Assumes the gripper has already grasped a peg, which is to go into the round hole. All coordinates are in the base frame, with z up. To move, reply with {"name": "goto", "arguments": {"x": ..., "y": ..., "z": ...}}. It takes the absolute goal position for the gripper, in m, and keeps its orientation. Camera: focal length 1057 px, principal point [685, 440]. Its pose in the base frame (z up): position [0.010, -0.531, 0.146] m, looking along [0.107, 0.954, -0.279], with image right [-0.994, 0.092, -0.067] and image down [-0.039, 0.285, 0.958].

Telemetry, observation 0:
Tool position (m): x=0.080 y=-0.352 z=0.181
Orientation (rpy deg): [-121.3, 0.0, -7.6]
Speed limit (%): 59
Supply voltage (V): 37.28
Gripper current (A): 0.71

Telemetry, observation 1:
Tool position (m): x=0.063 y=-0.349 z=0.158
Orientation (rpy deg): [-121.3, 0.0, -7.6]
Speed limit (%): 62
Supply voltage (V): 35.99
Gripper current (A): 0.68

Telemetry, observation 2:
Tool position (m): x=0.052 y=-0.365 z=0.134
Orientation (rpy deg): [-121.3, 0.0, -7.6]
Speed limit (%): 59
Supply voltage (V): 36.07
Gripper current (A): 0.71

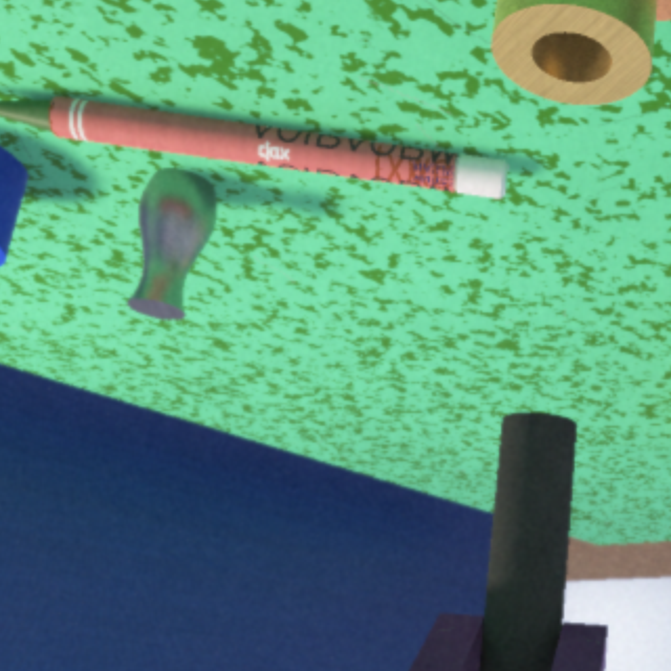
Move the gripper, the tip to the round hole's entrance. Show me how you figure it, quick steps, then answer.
Now at x=0.052 y=-0.365 z=0.134
Move by x=-0.003 y=-0.019 z=-0.056
x: 0.052 - 0.003 = 0.049
y: -0.365 - 0.019 = -0.384
z: 0.134 - 0.056 = 0.078
So: {"name": "goto", "arguments": {"x": 0.049, "y": -0.384, "z": 0.078}}
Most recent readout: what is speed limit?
59%
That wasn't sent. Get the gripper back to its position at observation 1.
{"name": "goto", "arguments": {"x": 0.063, "y": -0.349, "z": 0.158}}
